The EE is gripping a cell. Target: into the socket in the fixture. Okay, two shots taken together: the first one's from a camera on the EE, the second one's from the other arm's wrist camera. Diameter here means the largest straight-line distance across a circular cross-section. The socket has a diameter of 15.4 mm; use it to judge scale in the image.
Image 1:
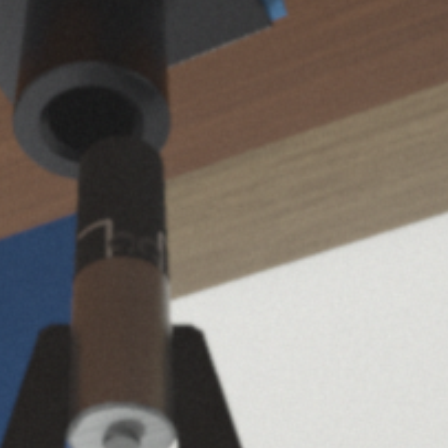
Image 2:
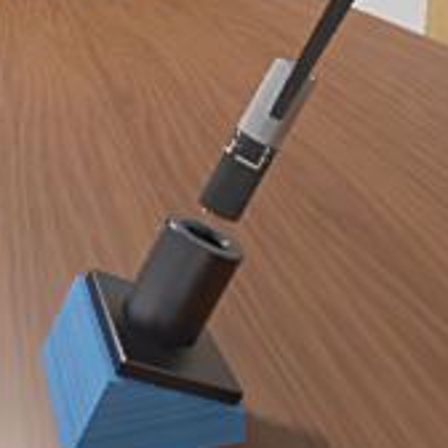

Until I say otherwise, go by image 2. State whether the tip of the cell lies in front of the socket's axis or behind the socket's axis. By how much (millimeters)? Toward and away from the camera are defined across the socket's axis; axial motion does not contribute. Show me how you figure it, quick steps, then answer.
Image 2: tip at [217, 211], socket at [206, 234]
Image 1: tip at [121, 166], socket at [91, 126]
Let g be the gap along the axis, d the offset away from image 2's camera, and s the offset to the right in image 2
s ≈ -0.5 mm
In image 2 it looks 7.9 mm out along the axis: 0.97 g + 0.26 d = 7.9
In image 1 it looks 5.2 mm across the axis (right is positive): -1.0 d - 0.05 s = 5.2
Solving: g = 9.5 mm, d = -5.2 mm
So: In front, 5.2 mm
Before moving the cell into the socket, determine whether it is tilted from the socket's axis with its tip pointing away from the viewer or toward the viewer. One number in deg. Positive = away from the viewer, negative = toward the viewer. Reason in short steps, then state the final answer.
If it were straight, the cell would be seen about 77° from end-on
It's seen about 77° from end-on
Its back end leans 77 - 77 = 0°
So: 0
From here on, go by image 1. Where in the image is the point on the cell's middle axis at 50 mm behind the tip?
[121, 437]
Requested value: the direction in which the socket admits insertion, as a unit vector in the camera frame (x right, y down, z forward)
[0.00, -0.61, 0.79]
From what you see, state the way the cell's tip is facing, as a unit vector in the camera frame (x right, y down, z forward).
[0.00, -0.61, 0.79]
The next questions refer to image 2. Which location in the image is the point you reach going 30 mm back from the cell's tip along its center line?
[265, 126]
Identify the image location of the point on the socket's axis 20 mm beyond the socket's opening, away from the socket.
[236, 180]
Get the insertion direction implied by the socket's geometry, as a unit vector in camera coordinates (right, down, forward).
[-0.50, 0.84, 0.21]
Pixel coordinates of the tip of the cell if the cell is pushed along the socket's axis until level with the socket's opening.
[203, 237]
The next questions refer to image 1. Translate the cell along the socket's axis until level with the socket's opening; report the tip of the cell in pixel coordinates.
[121, 128]
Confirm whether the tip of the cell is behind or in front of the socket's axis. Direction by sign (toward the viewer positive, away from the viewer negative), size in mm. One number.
-0.4
